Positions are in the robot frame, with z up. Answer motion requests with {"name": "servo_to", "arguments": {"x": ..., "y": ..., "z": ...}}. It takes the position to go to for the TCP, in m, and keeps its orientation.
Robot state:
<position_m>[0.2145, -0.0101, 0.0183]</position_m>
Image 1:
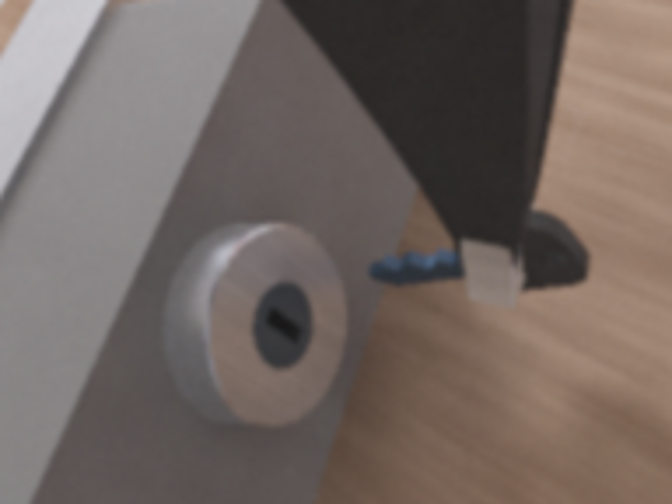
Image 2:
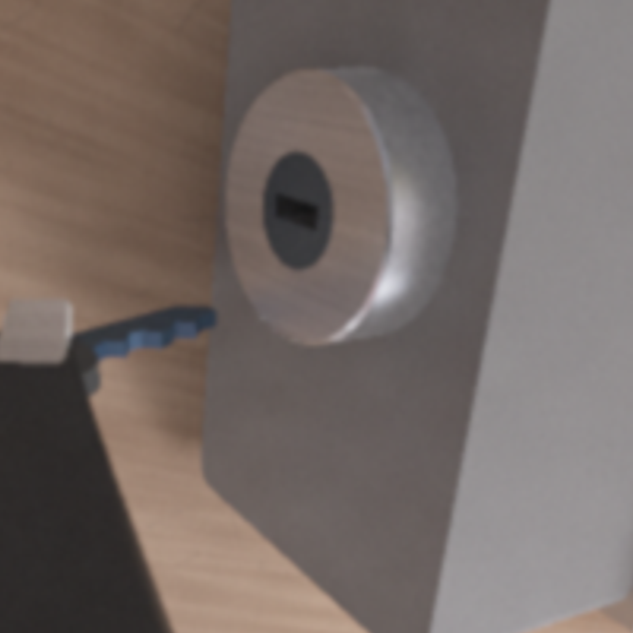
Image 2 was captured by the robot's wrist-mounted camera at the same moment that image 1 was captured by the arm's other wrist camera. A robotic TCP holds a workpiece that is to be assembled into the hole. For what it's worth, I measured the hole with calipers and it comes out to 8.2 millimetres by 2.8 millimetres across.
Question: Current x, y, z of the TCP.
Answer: [0.2145, -0.0101, 0.0183]
